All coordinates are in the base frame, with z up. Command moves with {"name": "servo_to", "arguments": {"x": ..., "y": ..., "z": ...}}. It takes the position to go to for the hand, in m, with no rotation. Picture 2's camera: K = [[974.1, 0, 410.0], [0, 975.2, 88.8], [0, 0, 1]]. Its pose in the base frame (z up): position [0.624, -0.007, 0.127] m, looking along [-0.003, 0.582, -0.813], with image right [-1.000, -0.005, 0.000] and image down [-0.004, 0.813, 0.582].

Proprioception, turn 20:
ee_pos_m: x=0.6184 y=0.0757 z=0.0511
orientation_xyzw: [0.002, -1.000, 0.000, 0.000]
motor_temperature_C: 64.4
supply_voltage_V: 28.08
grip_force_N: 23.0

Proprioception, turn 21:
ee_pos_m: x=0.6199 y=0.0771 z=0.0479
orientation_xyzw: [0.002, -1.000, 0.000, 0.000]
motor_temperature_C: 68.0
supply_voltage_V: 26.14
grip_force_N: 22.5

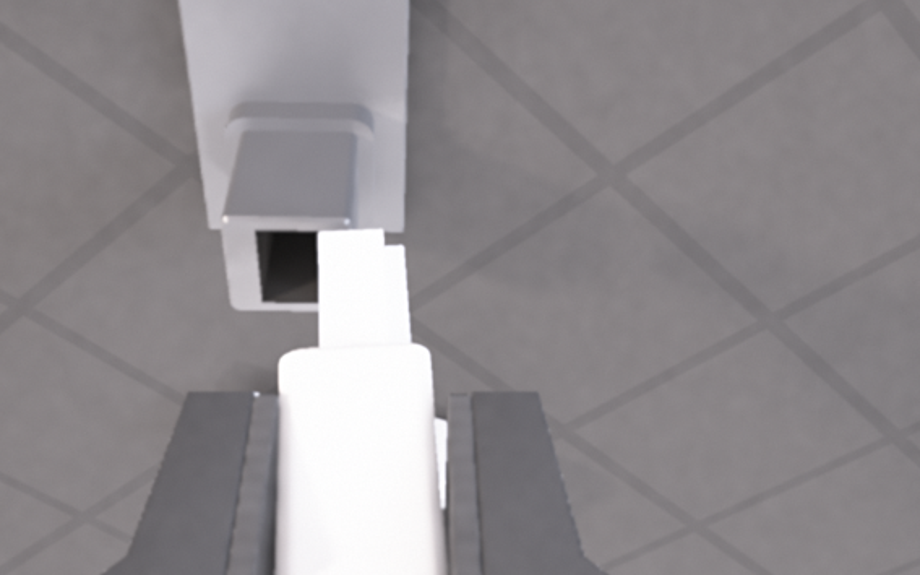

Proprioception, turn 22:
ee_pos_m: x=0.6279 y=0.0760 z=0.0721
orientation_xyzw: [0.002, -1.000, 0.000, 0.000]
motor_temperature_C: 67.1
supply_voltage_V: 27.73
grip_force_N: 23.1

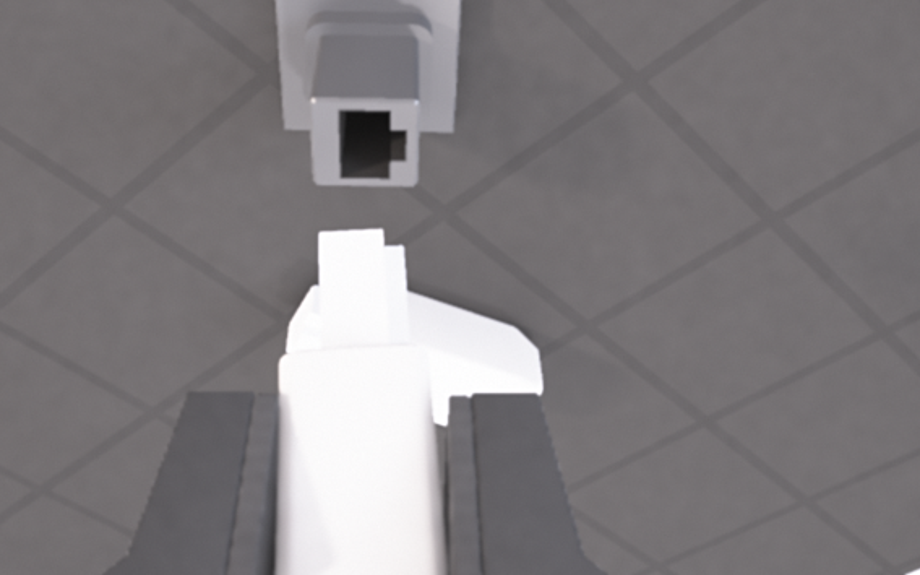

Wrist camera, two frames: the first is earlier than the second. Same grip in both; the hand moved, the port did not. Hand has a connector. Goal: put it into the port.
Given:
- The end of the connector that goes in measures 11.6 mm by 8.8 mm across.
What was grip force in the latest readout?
23.1 N
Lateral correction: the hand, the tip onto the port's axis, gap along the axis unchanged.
{"name": "servo_to", "arguments": {"x": 0.6278, "y": 0.0823, "z": 0.0721}}
